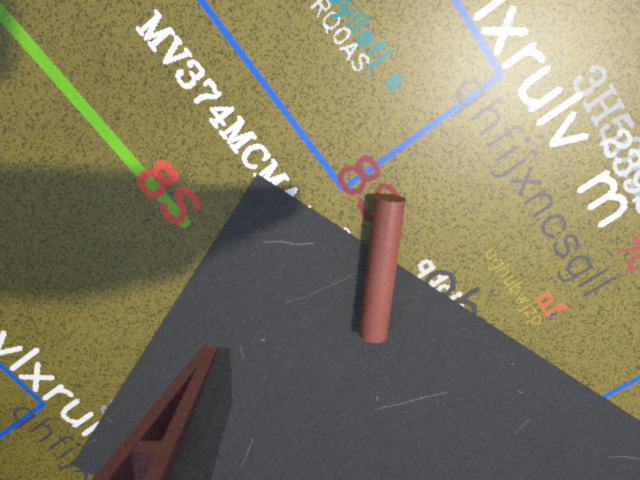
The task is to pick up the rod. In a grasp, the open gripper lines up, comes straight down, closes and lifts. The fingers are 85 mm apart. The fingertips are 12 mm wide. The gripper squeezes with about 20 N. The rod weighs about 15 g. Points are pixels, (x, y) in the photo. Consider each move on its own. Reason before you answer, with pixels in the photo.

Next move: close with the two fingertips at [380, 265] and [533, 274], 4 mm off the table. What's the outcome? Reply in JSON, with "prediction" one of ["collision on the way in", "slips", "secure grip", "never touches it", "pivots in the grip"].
Way in: a finger hits the rod at [380, 283].
Answer: {"prediction": "collision on the way in"}

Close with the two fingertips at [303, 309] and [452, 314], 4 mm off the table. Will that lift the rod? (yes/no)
Way in: clear.
The fingers overlap it by 12 mm from their tips.
Width at the pads: 15 mm
Once gripped, the pads press on it head-on.
Weight: about 15 g
Center of mass: [381, 270], 28 mm horizontally from the middle of where it's gripped
The pads can hold that.
Answer: yes
